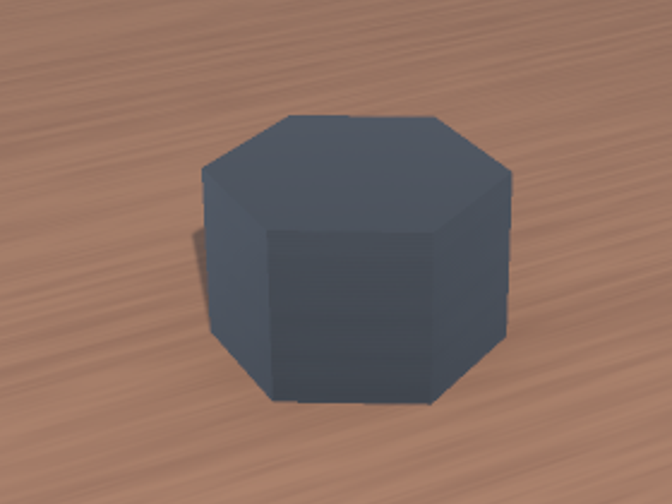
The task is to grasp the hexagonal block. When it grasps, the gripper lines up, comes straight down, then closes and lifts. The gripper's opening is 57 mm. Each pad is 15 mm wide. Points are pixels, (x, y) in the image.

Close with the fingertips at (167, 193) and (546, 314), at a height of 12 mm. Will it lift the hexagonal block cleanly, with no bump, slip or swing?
Yes
